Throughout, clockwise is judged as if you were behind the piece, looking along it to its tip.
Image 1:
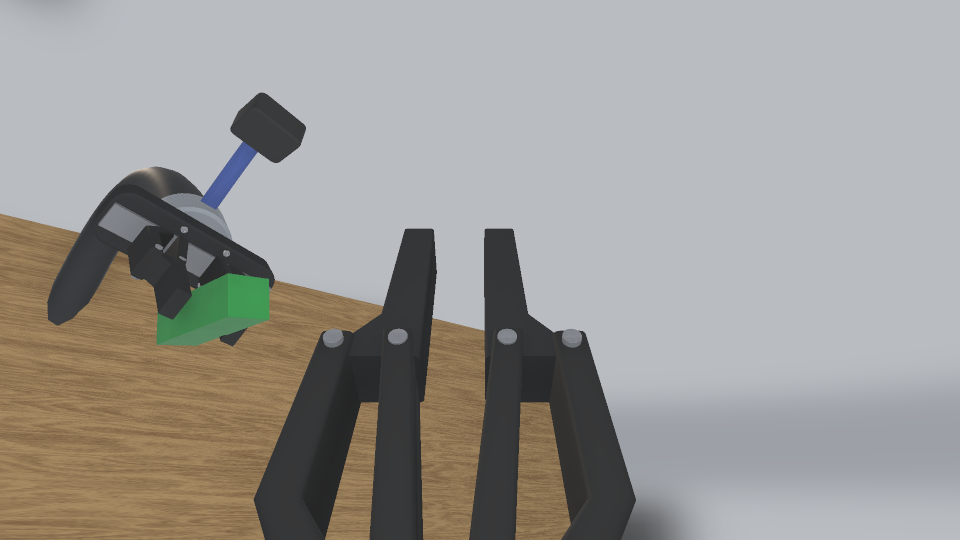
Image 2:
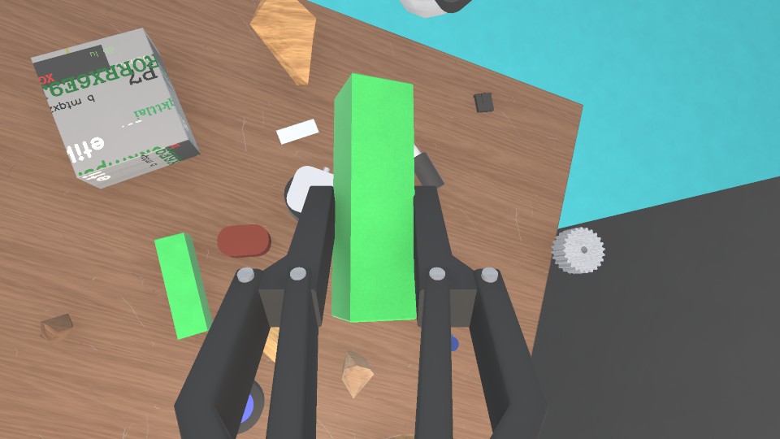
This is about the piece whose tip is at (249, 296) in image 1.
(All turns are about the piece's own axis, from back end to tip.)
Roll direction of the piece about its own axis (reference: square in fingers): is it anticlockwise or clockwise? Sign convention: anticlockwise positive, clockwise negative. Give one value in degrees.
-22
